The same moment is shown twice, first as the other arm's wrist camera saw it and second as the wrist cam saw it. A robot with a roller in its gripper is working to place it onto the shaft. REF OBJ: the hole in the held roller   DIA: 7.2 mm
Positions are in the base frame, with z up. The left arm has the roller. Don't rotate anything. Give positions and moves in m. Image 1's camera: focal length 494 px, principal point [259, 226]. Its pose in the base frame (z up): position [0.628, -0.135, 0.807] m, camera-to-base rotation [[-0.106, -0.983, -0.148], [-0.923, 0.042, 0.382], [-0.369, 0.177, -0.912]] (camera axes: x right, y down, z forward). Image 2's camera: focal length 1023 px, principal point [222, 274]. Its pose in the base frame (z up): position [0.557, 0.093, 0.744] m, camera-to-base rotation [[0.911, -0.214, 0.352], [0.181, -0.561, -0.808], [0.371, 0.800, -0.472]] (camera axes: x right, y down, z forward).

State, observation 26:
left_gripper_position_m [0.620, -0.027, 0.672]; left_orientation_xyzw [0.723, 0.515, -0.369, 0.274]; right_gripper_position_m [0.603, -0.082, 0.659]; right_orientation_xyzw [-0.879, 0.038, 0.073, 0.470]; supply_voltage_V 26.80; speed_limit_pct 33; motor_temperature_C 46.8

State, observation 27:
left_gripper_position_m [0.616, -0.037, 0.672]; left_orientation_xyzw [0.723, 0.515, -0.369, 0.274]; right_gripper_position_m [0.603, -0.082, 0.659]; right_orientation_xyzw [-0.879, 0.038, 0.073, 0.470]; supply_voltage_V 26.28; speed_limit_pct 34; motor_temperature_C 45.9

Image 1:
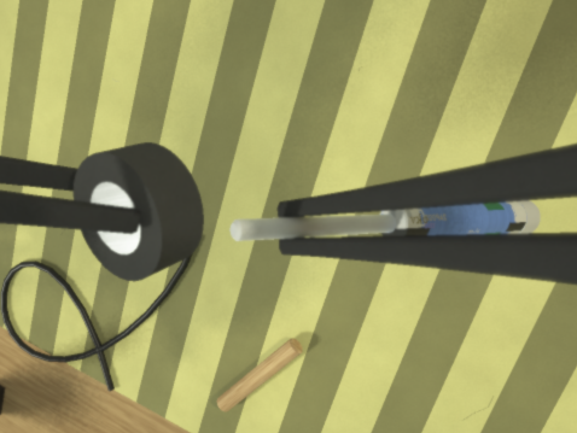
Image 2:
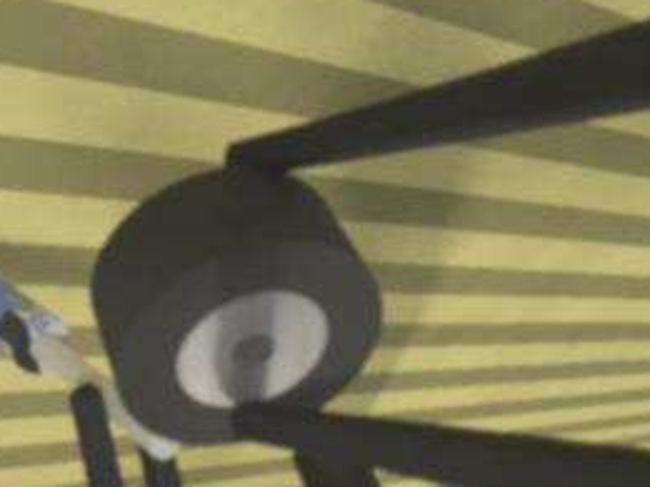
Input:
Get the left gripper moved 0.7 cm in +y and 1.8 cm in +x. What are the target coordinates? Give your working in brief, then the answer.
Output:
Now at [0.616, -0.037, 0.672]
Move by [0.018, 0.007, 0.000]
x: 0.616 + 0.018 = 0.634
y: -0.037 + 0.007 = -0.030
z: 0.672 + 0.000 = 0.672
Answer: [0.634, -0.030, 0.672]
